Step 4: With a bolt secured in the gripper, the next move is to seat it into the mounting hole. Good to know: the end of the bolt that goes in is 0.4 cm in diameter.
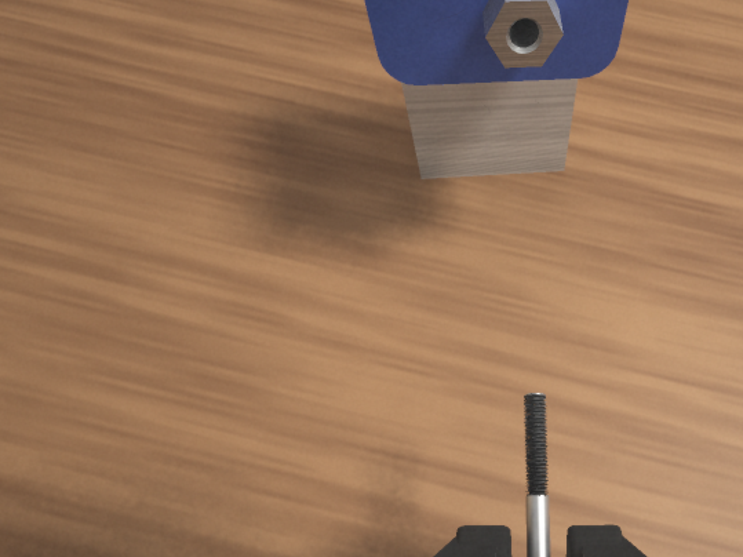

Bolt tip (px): (534, 395)
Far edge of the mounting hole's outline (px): (525, 50)
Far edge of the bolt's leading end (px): (535, 397)
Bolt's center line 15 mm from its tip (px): (537, 482)
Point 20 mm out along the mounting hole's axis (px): (537, 127)
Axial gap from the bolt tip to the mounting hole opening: 59 mm
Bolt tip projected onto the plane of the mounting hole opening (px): (502, 123)
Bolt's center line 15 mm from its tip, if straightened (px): (545, 481)

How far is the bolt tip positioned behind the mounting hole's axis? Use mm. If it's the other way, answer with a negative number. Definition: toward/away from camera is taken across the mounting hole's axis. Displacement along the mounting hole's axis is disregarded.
18

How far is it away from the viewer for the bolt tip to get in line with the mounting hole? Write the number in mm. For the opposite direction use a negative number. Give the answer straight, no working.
-18

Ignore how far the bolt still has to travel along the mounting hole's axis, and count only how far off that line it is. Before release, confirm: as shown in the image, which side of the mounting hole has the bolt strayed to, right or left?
Left

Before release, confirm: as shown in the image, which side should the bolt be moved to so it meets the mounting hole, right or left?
Right

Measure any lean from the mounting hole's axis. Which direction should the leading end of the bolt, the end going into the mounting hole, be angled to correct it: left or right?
left

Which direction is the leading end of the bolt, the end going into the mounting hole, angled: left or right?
right

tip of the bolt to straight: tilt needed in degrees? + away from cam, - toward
+5°

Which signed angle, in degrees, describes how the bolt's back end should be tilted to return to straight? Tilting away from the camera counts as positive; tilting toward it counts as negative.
-5°
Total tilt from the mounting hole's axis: 7°
